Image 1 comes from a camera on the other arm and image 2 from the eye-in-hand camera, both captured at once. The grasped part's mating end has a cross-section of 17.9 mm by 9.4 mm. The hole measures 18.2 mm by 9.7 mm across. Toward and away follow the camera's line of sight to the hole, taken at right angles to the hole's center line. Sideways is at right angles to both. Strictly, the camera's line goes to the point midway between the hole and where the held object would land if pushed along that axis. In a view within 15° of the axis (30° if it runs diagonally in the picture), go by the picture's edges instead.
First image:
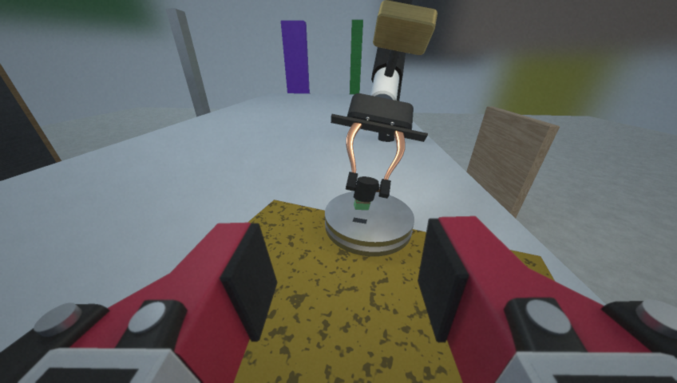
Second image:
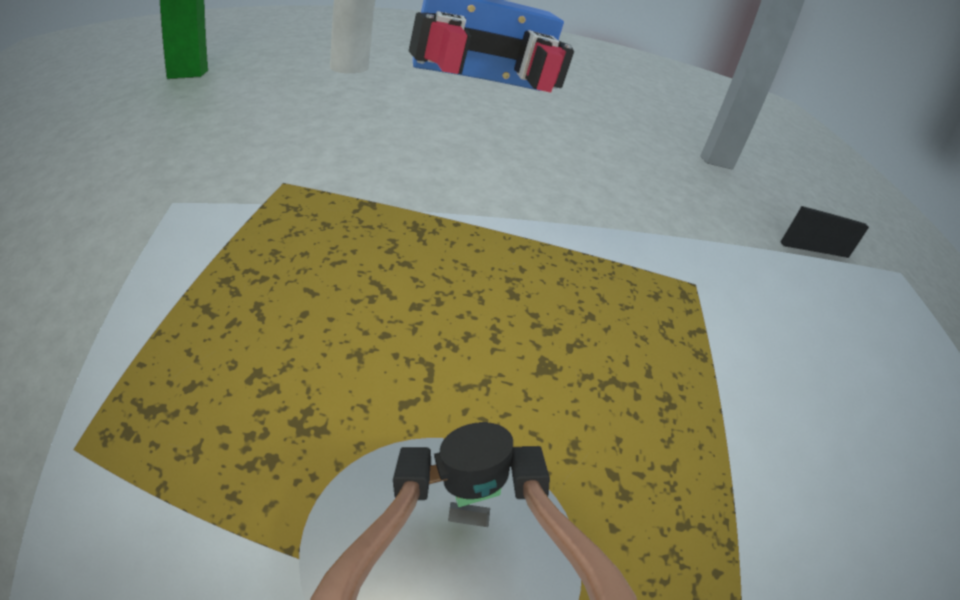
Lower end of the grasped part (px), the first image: [360, 207]
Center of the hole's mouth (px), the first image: [359, 220]
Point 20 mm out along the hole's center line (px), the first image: [360, 207]
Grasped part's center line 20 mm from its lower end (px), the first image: [364, 194]
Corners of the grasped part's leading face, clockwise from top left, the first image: [353, 205], [366, 206], [368, 210], [355, 209]
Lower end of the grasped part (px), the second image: [476, 491]
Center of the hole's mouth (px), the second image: [469, 514]
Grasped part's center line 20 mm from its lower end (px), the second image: [476, 471]
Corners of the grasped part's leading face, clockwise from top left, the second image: [453, 488], [492, 477], [499, 495], [459, 507]
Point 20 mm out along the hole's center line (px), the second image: [476, 498]
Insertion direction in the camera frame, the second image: [-0.17, 0.71, 0.69]
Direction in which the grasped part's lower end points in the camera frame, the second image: [-0.01, 0.72, 0.69]
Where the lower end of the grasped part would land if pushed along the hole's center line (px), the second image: [468, 509]
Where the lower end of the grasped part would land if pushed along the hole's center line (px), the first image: [359, 221]
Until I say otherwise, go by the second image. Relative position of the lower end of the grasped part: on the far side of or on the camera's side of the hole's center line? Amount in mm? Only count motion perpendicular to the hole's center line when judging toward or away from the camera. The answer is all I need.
2 mm to the far side
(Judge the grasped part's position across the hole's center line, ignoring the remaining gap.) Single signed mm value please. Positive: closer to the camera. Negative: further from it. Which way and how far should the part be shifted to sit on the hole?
2
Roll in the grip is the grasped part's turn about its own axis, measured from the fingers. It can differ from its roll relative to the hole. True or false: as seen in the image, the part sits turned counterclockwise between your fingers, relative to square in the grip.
True
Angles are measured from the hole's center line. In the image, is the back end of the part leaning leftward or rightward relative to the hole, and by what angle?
Leftward, 9°
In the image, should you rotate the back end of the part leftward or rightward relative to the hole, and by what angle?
Rightward, 9°
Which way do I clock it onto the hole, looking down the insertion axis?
Clockwise
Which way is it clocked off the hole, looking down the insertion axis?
Counterclockwise
